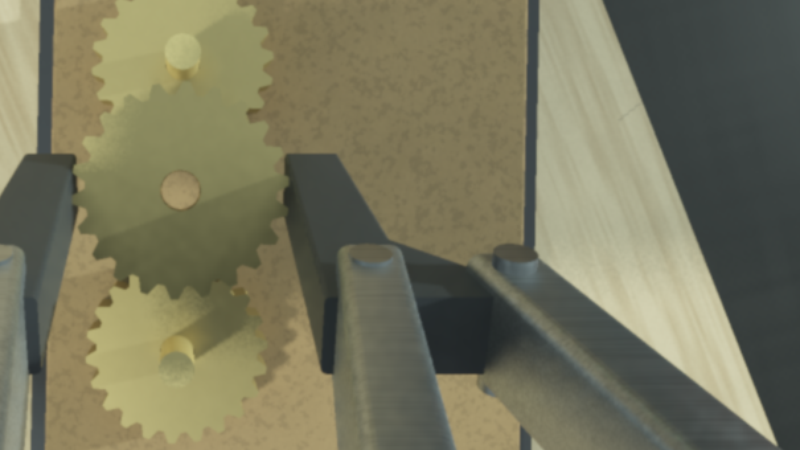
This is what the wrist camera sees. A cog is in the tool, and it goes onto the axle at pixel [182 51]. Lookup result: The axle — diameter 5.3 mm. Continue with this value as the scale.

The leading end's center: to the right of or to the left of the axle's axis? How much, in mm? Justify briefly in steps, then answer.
Leading end at (180, 189), axle at (182, 51)
Gap along the axis ≈ 1.3 mm
Pushed straight on, it lands at (180, 189)
Its miss has a component of 2.4 px to the left
Scale that way ≈ 6.78 px/mm
Offset = 2.4 / 6.78 = 0.4 mm
Answer: Left, 0.4 mm
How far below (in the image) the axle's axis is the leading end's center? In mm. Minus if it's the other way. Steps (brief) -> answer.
Leading end at (180, 189), axle at (182, 51)
Gap along the axis ≈ 1.3 mm
Pushed straight on, it lands at (180, 189)
Its miss has a component of 138.6 px toward the bottom of the picture
Scale that way ≈ 6.79 px/mm
Offset = 138.6 / 6.79 = 20.4 mm
Answer: 20.4
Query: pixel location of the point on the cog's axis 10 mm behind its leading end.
(180, 190)
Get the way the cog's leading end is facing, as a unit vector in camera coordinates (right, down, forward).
[0.01, 0.01, 1.00]
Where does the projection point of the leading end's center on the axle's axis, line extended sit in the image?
(182, 50)
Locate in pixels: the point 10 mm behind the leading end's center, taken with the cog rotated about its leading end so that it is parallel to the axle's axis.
(180, 190)
